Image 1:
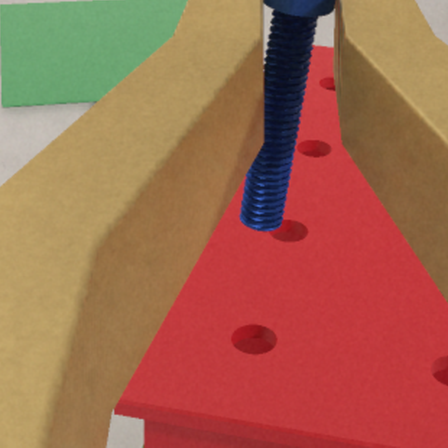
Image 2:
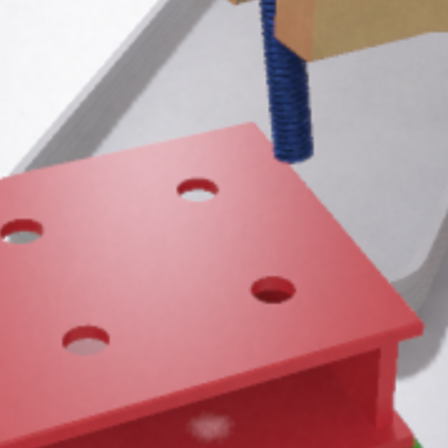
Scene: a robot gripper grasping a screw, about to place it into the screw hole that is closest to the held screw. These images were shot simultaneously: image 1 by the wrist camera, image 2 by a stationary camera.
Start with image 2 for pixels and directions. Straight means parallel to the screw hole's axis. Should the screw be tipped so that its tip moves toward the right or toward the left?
Its tip should move toward the left.
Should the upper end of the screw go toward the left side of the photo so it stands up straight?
No
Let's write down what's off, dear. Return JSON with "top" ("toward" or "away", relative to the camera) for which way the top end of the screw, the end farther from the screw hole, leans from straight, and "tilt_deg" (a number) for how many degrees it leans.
{"top": "away", "tilt_deg": 4}
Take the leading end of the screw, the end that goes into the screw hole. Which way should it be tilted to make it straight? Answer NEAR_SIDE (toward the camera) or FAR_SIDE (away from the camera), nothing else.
FAR_SIDE
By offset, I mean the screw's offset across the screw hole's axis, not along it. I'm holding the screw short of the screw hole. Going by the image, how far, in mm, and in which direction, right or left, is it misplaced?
2.6 mm, right
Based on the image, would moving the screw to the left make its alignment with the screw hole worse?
No
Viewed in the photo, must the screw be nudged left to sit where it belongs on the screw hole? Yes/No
Yes
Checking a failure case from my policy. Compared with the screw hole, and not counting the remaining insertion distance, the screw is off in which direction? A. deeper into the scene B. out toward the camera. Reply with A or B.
A
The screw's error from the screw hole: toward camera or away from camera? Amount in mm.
Away from camera, 2.0 mm.
